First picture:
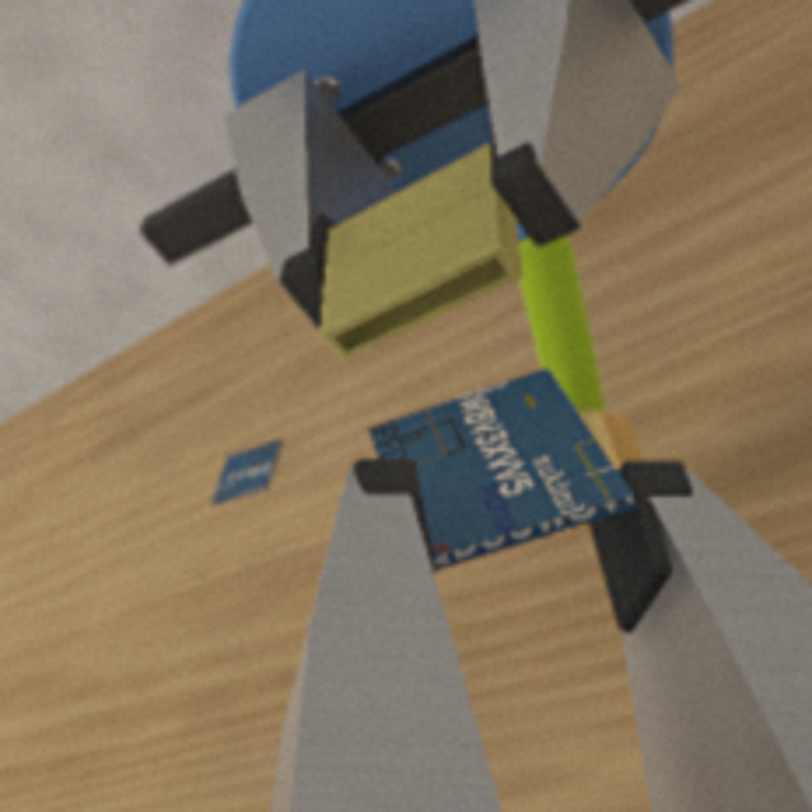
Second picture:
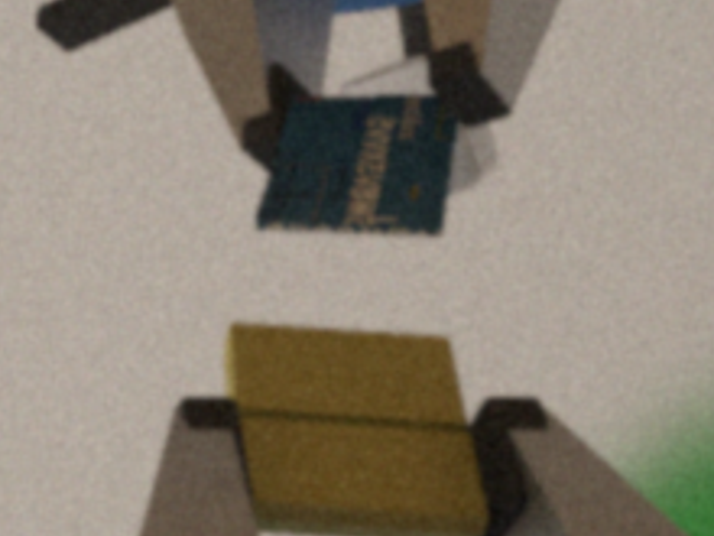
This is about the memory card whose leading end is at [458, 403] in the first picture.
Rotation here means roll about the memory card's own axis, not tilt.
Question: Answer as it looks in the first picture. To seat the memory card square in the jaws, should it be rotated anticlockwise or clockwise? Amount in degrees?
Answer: 23° clockwise
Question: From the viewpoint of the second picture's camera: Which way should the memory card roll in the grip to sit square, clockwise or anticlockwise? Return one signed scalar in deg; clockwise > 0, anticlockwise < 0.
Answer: -23
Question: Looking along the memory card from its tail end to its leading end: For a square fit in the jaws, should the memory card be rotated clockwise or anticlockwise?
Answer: Clockwise
